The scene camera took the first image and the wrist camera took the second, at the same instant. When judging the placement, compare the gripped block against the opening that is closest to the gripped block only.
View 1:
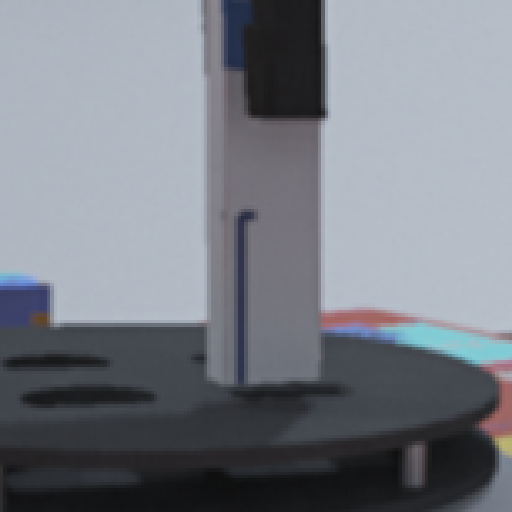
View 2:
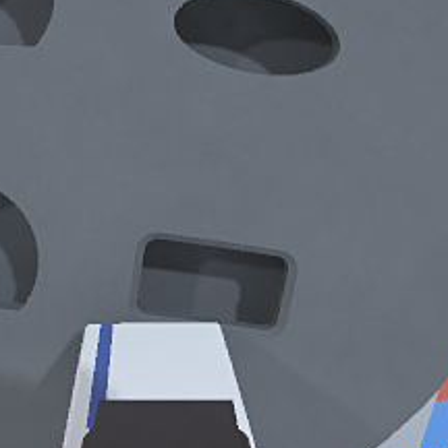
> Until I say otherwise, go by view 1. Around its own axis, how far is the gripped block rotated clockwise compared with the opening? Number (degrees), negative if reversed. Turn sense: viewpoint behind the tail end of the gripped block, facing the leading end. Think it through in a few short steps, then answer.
Across its leading end, its midline runs from (215, 382) to (311, 376)
Matched to the opening, that would run from (213, 381) to (313, 377)
So it's rolled about 8° counterclockwise
So: -8

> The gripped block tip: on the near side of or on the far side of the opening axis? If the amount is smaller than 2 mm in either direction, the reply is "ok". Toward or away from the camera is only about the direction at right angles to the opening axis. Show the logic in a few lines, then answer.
View 1: leading end at (264, 379), opening at (290, 390)
View 2: leading end at (153, 353), opening at (213, 287)
Let g be the gap along the axis, d the offset away from view 1's camera, and s the offset to the right in view 1
s ≈ -5.2 mm
In view 1 it looks 2.2 mm out along the axis: 0.98 g + 0.19 d = 2.2
In view 2 it looks 6.9 mm out along the axis: 0.3 g - 0.72 d + 0.63 s = 6.9
Solving: g = 4.6 mm, d = -12.2 mm
So: Near side

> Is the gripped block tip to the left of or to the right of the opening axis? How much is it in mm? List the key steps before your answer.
Leading end at (264, 379), opening at (290, 390)
Gap along the axis ≈ 4.6 mm
Pushed straight in, it lands at (264, 401)
Its miss has a component of 26.0 px left
Scale that way ≈ 5.03 px/mm
Offset = 26.0 / 5.03 = 5.2 mm
So: Left, 5.2 mm

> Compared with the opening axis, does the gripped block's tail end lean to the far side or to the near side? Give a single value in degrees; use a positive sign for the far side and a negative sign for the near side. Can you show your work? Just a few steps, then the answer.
If it were straight, the gripped block would be seen about 79° from end-on
It's seen about 79° from end-on
Its tail end leans 79 - 79 = 0°
So: 0

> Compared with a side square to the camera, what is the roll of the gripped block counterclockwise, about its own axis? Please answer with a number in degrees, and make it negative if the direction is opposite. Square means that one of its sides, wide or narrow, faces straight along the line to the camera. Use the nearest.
22
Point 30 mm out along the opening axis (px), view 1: (290, 249)
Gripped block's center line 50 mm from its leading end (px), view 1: (264, 134)
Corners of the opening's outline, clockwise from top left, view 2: (145, 239), (292, 260), (276, 334), (135, 315)
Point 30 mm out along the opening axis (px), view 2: (236, 359)
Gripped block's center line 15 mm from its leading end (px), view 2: (154, 394)
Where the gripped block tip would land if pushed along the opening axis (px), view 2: (152, 343)
